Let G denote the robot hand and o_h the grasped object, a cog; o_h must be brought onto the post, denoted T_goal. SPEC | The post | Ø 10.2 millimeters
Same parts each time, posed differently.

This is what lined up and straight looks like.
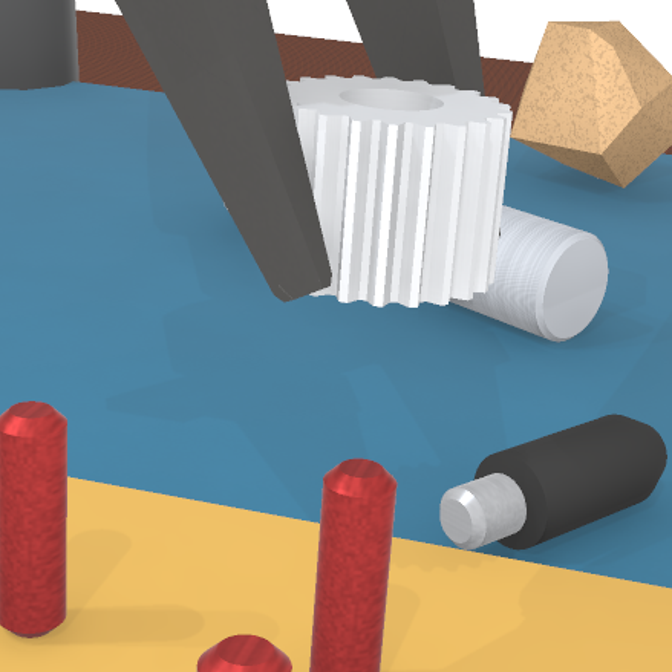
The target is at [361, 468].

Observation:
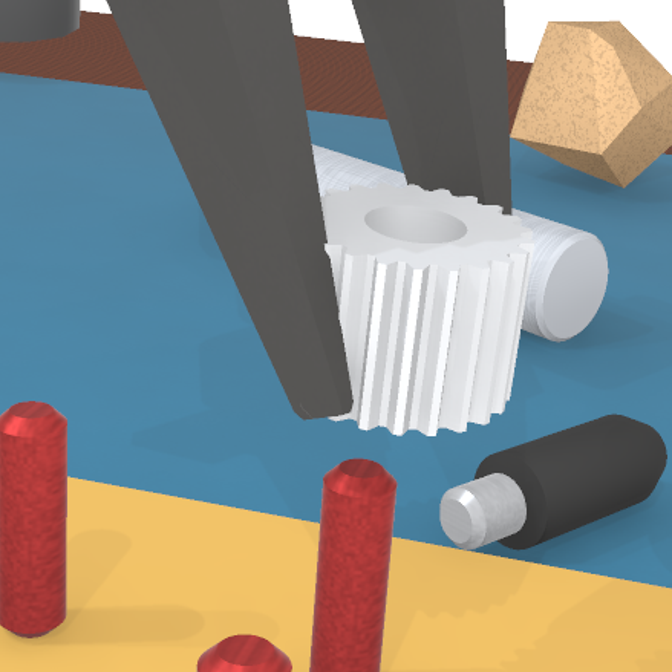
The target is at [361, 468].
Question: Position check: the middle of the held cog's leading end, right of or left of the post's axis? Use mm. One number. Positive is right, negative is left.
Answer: 3.8
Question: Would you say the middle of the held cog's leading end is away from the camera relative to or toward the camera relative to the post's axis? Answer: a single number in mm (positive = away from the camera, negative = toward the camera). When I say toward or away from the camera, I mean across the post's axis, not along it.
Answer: -1.2
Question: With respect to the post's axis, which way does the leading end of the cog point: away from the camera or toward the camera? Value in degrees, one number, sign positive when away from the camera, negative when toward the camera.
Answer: 5

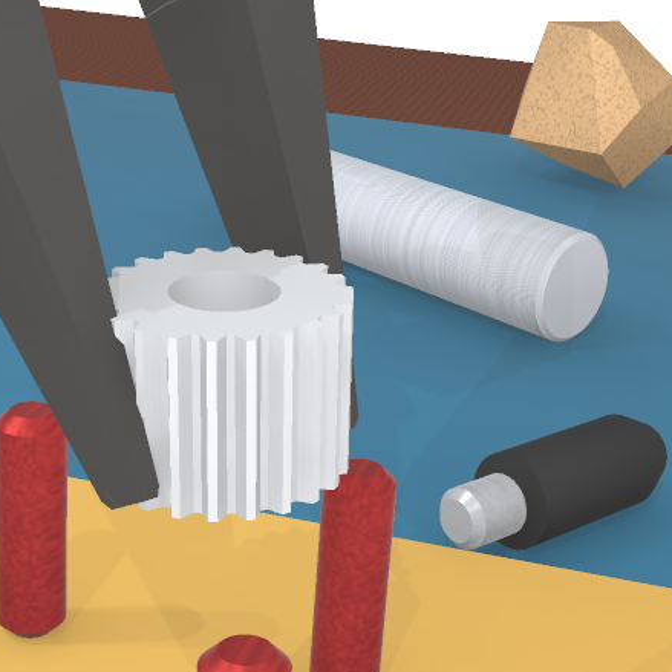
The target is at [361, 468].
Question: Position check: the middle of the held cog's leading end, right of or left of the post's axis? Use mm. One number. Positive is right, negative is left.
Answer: -17.7
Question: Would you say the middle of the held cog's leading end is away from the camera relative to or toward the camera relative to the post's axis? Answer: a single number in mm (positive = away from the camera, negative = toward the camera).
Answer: -18.0
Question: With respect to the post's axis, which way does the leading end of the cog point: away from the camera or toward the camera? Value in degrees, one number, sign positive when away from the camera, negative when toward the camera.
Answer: 3

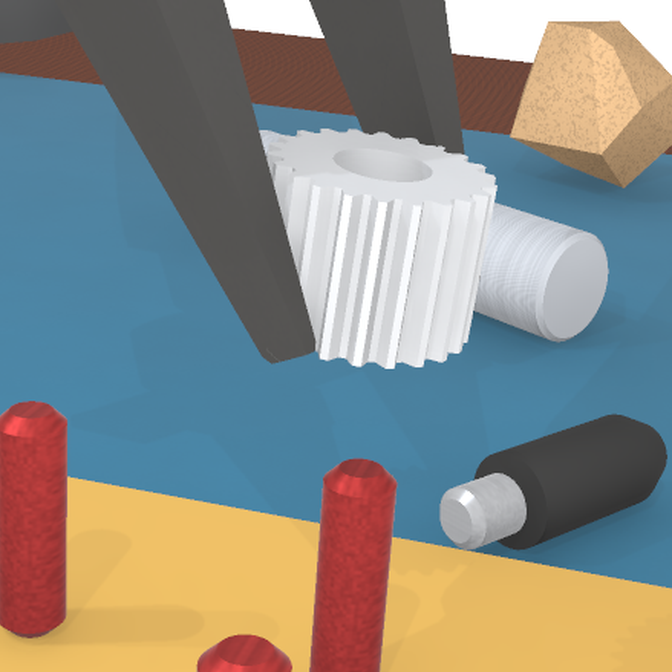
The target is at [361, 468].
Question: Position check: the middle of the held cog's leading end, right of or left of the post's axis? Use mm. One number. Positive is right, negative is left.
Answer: -2.0
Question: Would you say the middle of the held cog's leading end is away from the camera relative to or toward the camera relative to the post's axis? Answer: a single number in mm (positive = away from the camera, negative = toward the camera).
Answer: 7.0
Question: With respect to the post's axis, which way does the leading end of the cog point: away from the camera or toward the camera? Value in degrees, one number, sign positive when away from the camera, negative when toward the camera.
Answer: 4

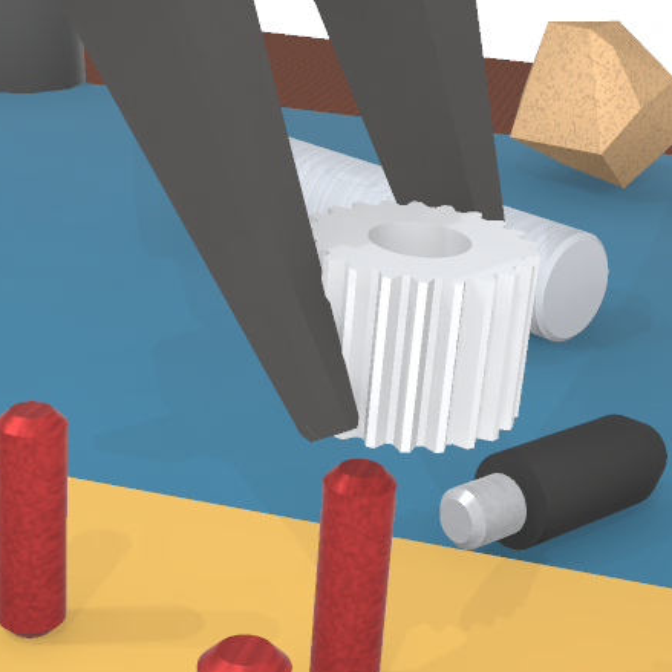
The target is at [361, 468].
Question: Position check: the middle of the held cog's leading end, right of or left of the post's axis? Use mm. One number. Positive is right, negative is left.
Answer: 4.8
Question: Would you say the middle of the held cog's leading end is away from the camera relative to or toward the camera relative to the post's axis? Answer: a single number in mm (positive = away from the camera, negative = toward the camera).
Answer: -4.2
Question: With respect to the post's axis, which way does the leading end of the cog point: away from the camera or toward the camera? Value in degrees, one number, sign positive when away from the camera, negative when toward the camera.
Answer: 3

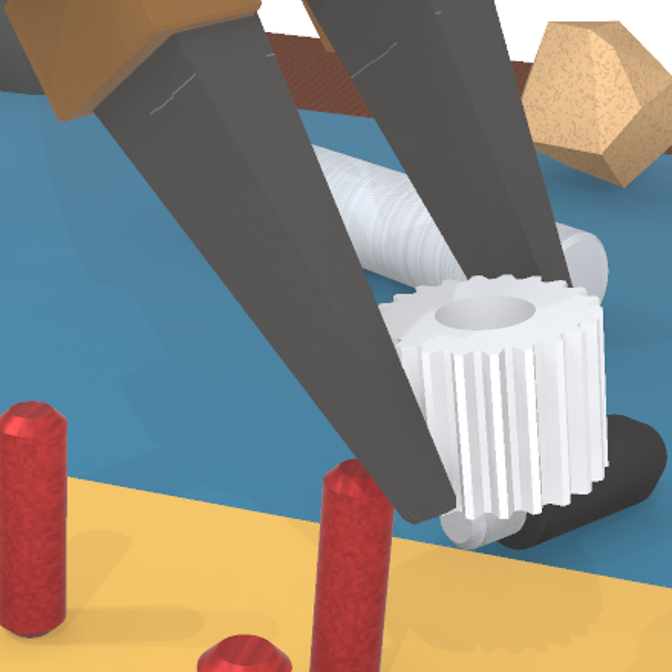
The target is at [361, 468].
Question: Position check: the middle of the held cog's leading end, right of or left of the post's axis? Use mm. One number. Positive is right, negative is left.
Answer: 18.2
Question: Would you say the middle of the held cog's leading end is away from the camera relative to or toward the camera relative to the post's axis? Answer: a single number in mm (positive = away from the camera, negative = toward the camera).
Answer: -0.9
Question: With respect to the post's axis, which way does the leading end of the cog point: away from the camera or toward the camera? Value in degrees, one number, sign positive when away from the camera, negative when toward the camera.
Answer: 1

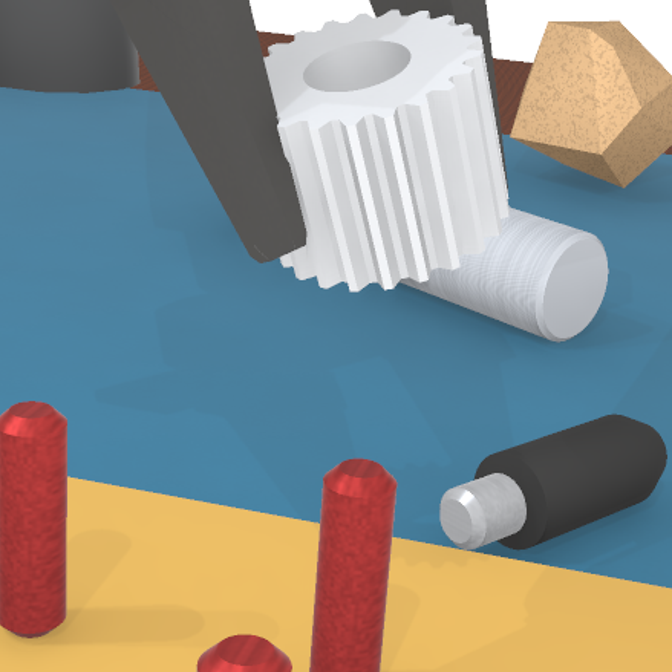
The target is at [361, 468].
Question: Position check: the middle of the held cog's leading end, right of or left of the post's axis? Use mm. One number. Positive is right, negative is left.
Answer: 1.4
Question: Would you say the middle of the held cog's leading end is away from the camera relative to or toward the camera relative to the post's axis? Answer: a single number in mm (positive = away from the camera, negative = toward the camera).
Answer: -1.3
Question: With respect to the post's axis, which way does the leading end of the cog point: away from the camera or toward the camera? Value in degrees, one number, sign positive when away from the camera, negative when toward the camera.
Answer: 16

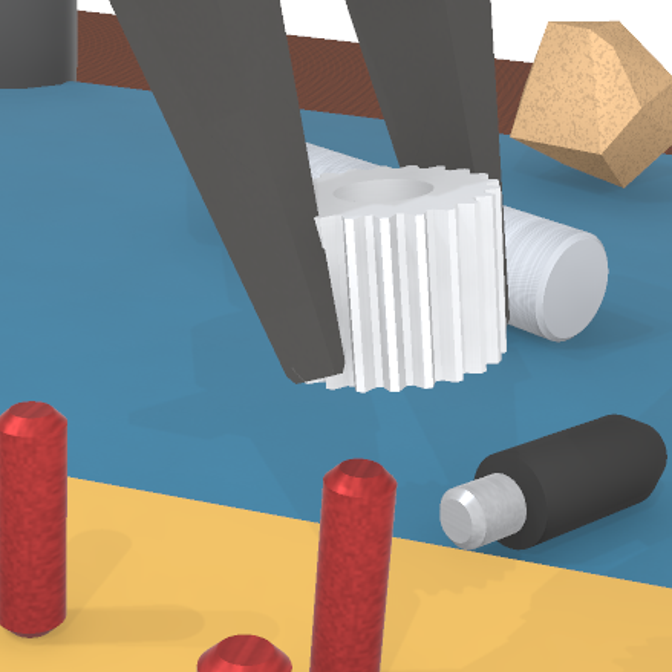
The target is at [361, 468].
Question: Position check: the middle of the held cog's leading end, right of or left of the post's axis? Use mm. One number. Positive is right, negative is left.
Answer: 3.0
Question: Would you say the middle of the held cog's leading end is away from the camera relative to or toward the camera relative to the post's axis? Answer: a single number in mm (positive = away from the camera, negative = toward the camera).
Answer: 2.1
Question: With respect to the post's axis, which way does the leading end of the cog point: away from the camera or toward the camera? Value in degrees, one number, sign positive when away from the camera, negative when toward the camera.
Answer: -2
